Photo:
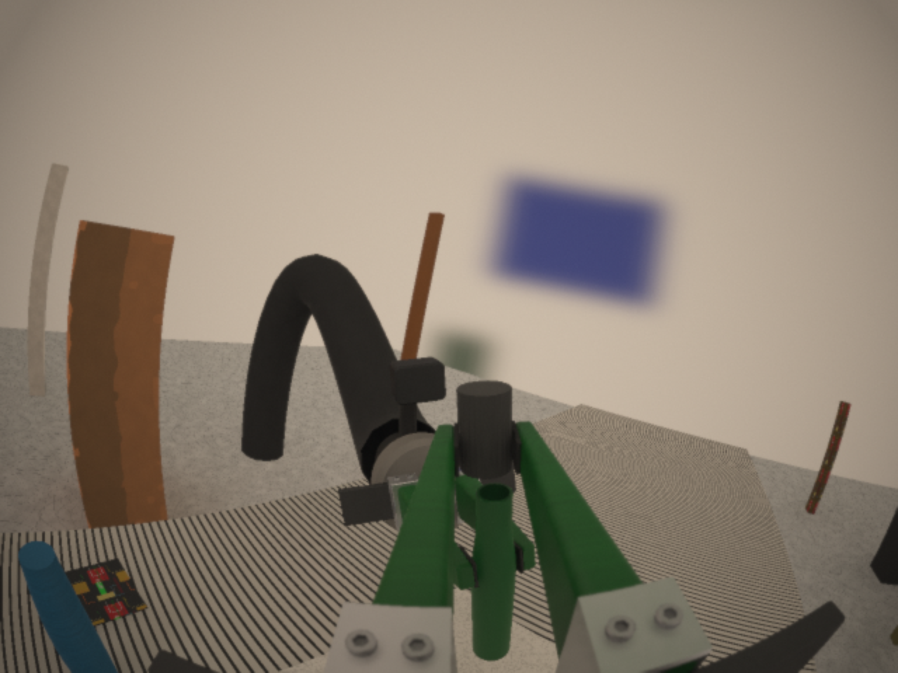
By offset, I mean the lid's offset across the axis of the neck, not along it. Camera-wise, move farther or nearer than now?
Nearer
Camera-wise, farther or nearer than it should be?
Farther
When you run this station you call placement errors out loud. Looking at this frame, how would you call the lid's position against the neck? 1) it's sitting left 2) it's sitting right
1
